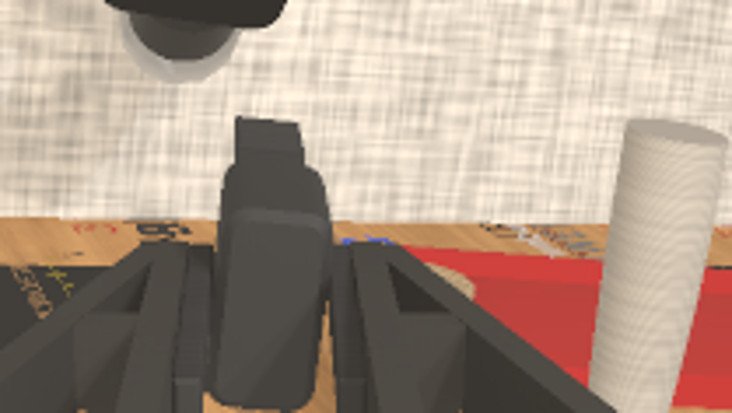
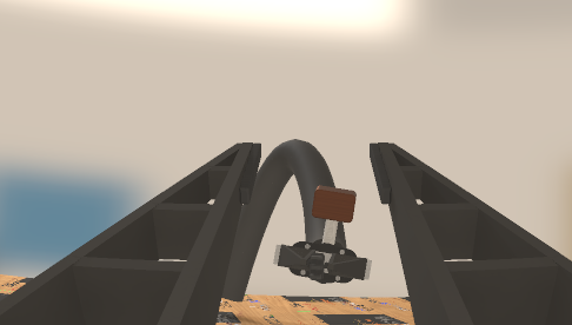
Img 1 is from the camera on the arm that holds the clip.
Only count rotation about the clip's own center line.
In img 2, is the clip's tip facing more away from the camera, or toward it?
toward
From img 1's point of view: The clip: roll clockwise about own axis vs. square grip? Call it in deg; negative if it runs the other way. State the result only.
6
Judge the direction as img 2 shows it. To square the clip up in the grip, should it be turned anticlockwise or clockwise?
clockwise
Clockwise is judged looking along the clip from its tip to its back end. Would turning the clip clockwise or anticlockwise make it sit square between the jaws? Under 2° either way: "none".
clockwise
